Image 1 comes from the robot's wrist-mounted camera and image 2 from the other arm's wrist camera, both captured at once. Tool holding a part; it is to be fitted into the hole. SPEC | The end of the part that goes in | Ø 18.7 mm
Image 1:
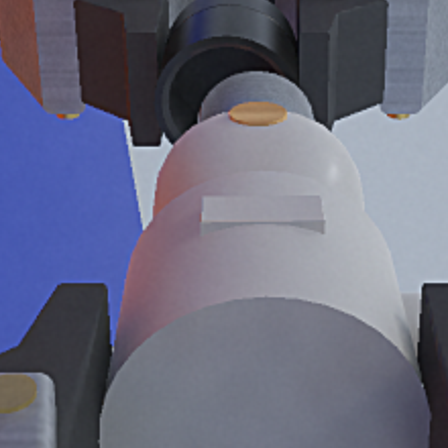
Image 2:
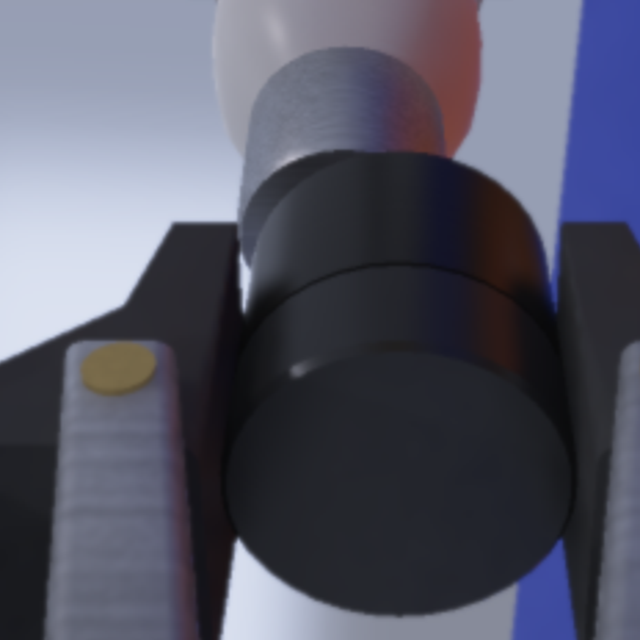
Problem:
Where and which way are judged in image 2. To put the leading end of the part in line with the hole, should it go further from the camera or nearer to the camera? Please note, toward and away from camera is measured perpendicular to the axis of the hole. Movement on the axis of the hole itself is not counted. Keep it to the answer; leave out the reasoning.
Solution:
nearer
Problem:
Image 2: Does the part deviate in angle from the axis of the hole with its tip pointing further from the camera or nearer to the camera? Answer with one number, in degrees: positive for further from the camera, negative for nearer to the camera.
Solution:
2.0
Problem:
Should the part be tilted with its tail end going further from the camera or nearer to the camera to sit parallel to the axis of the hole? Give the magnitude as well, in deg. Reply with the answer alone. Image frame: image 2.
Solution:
2.0 degrees further
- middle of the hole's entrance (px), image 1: (227, 104)
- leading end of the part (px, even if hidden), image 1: (255, 123)
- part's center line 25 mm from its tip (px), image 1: (258, 194)
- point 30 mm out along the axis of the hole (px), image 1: (219, 191)
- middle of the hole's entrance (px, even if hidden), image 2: (400, 279)
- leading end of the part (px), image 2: (344, 237)
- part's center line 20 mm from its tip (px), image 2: (346, 115)
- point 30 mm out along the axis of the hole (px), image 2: (401, 101)
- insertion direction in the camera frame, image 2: [0.00, 0.44, -0.90]
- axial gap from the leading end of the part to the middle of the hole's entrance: 6.7 mm
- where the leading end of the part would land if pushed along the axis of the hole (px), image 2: (341, 283)
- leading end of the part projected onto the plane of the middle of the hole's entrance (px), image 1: (256, 106)
